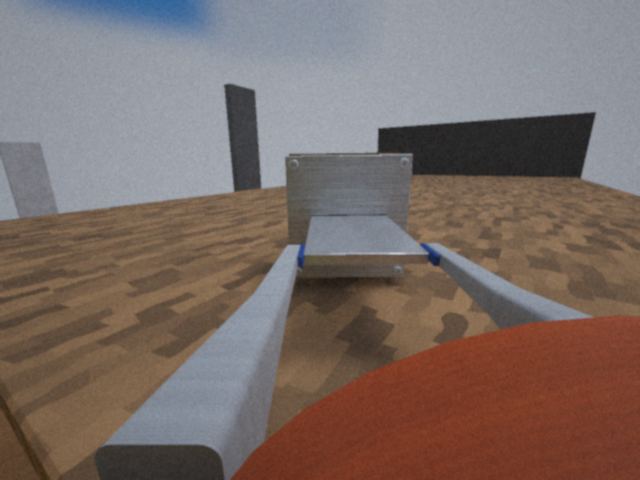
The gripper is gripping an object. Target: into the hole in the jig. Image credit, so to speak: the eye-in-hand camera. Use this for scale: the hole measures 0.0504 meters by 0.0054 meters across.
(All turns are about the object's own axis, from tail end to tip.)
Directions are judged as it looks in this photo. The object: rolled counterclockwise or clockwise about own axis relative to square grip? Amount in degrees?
0.0 degrees
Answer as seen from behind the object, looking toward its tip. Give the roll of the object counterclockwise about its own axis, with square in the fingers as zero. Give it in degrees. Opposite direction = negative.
0.0
